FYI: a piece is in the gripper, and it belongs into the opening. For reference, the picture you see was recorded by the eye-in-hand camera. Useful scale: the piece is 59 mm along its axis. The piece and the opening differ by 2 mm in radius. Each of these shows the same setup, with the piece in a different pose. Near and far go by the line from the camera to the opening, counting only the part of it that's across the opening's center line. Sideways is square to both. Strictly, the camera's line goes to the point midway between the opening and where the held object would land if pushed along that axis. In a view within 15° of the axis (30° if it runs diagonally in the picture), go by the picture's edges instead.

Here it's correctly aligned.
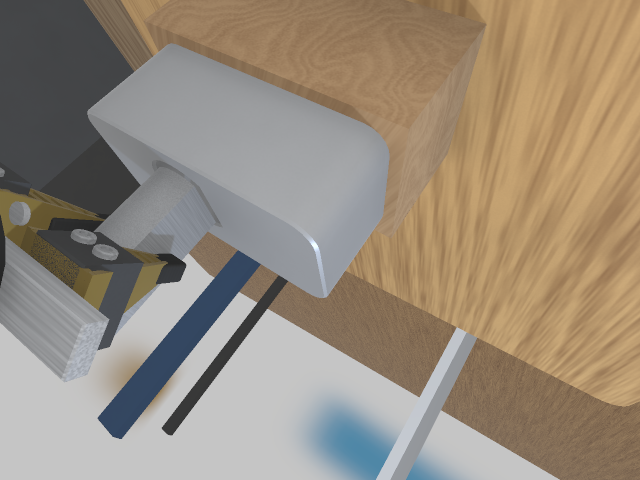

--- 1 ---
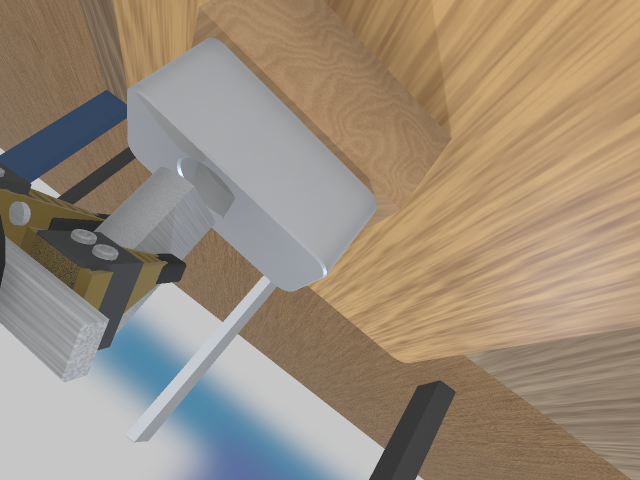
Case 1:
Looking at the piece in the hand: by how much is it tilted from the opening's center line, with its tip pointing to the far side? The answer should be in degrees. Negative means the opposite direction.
-6
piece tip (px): (189, 196)
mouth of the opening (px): (208, 191)

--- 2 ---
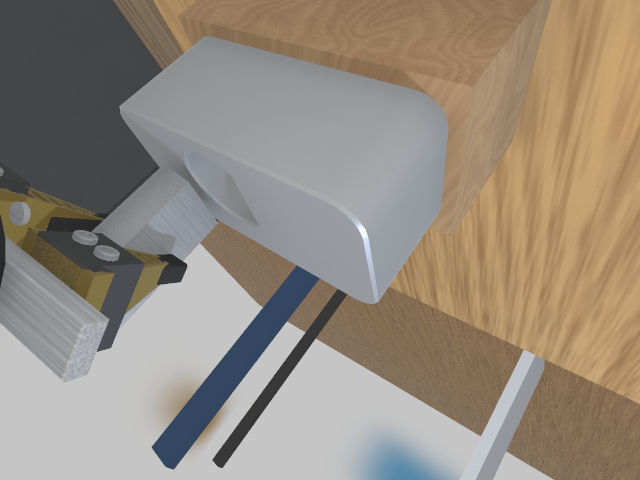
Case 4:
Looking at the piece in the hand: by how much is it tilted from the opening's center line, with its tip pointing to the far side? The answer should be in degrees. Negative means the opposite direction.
0
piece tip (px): (190, 196)
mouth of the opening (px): (223, 191)

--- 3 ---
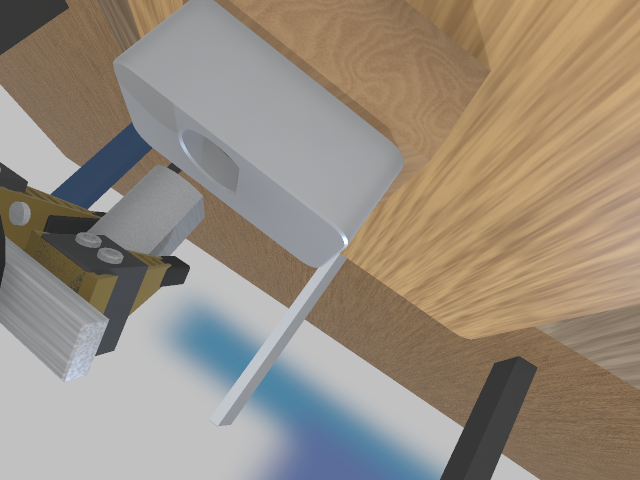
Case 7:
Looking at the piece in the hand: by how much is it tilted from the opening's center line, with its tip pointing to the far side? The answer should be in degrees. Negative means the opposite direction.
0
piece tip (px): (186, 194)
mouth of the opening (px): (214, 165)

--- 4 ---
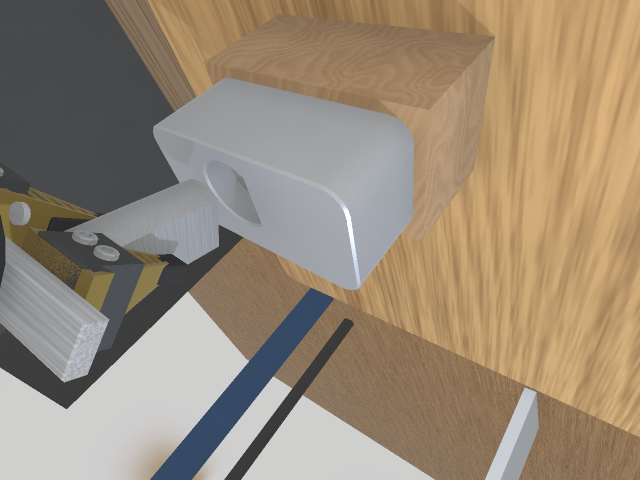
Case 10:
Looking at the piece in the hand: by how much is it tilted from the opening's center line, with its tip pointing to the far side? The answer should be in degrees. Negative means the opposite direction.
10
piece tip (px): (204, 213)
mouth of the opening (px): (234, 195)

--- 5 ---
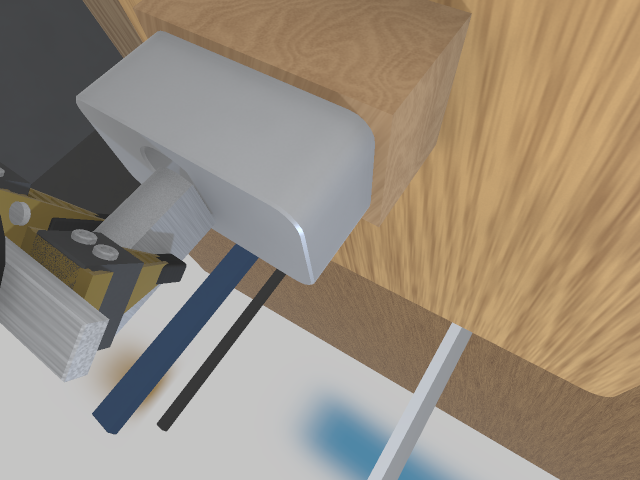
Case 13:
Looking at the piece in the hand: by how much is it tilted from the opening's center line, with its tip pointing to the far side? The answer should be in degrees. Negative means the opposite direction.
0
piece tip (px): (189, 195)
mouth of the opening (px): (178, 182)
